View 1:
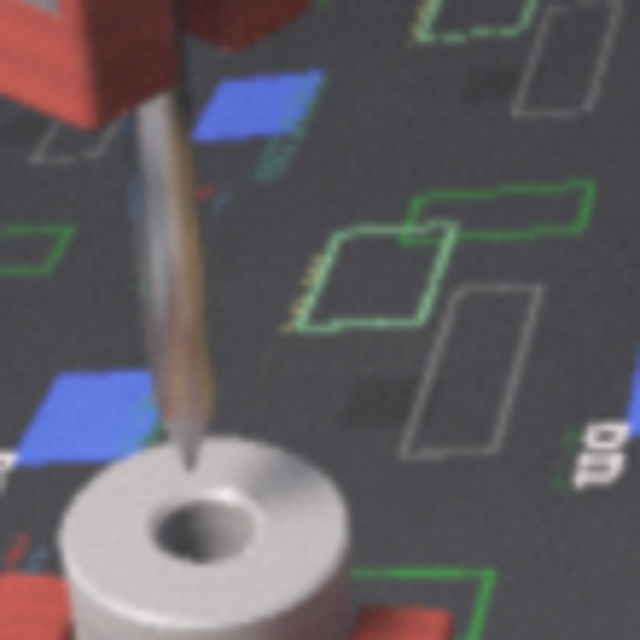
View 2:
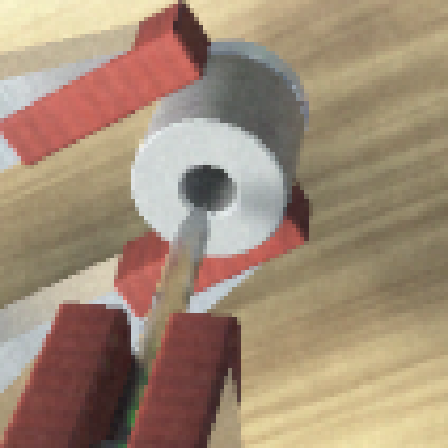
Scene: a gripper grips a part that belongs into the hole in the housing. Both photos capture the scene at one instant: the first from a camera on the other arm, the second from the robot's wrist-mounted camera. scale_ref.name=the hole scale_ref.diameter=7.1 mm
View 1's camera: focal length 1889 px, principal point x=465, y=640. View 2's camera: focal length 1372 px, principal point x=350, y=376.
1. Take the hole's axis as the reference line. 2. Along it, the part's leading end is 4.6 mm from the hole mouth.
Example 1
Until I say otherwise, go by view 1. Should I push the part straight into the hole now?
Yes. It's lined up and straight, so guide it straight in.
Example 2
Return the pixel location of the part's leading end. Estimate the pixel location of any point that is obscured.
x=190, y=470
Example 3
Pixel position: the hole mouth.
x=206, y=524
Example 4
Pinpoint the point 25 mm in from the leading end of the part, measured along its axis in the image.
x=160, y=149
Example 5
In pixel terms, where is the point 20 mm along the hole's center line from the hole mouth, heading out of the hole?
x=184, y=287
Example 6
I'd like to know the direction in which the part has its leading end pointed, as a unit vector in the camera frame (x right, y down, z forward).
[-0.03, 0.72, 0.69]
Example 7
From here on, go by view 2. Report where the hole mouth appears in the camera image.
x=209, y=191
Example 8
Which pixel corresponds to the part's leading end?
x=202, y=204
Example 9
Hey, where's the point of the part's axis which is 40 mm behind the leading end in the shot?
x=136, y=409
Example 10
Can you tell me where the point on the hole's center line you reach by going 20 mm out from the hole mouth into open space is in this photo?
x=180, y=281
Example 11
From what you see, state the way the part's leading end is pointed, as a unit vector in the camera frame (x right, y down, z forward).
[0.09, -0.63, 0.77]
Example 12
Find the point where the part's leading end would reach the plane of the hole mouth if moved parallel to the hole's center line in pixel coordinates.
x=208, y=185
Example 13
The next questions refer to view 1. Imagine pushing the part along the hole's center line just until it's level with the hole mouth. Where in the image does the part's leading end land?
x=195, y=519
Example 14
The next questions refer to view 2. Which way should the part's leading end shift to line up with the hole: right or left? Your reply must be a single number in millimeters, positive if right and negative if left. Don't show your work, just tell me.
0.3
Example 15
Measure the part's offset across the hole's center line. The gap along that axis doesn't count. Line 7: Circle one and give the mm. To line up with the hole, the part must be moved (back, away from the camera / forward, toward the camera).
Back, away from the camera, 0.9 mm
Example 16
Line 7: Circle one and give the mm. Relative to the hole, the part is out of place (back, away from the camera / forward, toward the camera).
Forward, toward the camera, 0.9 mm
